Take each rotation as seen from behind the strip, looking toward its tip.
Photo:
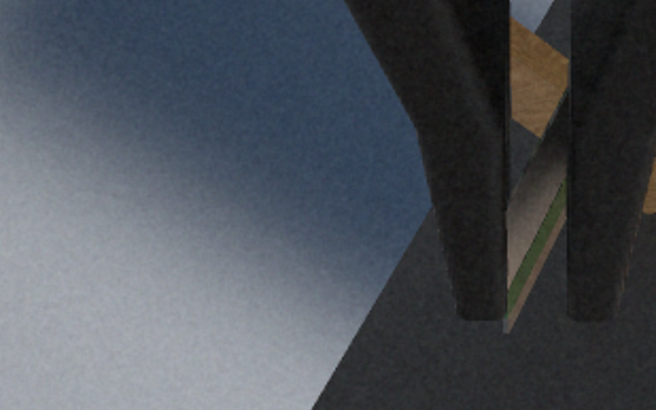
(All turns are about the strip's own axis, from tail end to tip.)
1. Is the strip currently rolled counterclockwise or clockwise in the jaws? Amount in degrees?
24° clockwise

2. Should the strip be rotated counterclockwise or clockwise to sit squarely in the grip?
counterclockwise
